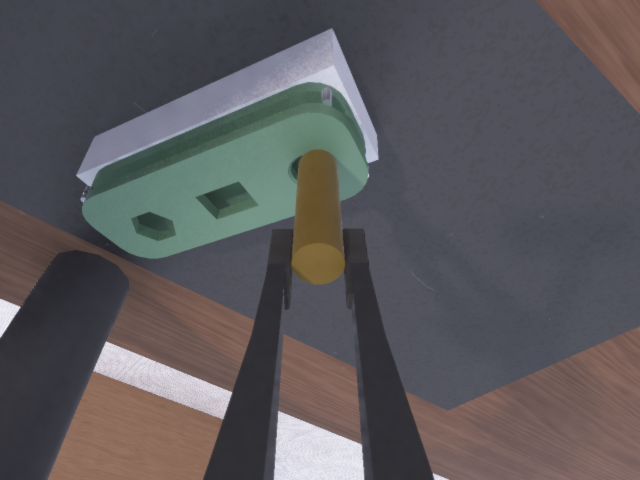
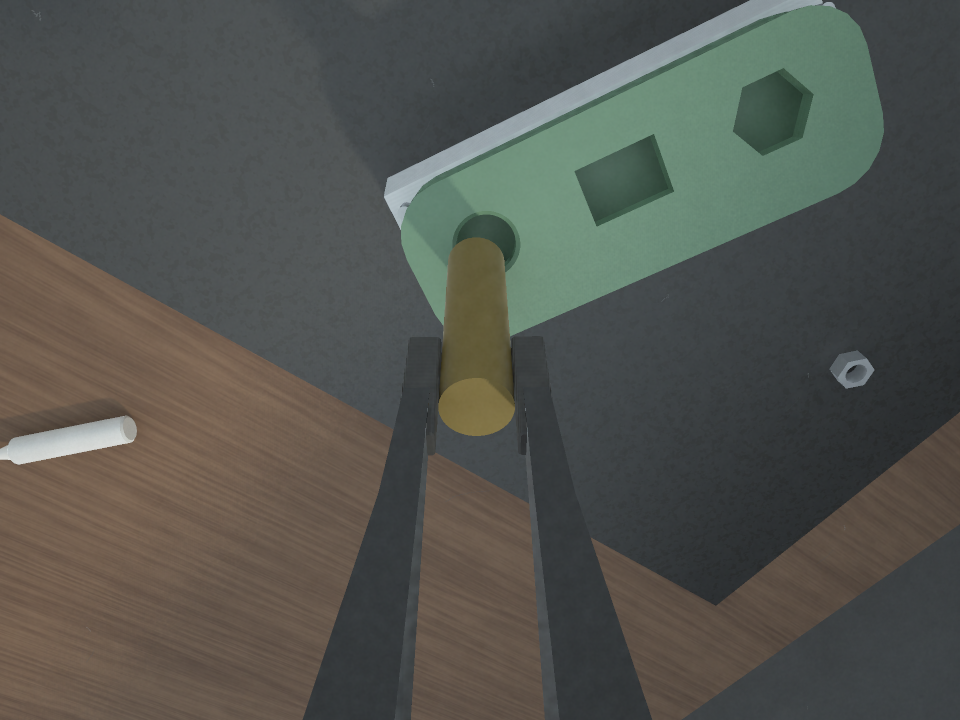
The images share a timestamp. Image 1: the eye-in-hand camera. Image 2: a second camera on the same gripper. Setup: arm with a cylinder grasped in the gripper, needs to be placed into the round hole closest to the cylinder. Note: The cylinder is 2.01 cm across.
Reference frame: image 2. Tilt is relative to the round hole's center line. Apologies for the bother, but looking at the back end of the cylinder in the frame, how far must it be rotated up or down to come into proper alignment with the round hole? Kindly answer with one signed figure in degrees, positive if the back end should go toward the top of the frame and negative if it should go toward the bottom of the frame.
+15°
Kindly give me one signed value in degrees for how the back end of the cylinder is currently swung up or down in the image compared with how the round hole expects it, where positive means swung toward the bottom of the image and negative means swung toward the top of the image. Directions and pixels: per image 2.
+15°
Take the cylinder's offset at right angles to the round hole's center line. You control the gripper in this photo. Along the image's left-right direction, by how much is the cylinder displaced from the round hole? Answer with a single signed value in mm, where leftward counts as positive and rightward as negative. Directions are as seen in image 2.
+4 mm
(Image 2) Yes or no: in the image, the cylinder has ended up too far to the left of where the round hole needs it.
Yes
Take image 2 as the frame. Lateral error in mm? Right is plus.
-4 mm
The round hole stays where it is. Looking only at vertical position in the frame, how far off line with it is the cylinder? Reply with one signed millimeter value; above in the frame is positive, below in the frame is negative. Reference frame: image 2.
-6 mm
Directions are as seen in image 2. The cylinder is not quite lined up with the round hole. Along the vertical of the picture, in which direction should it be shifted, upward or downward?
Upward
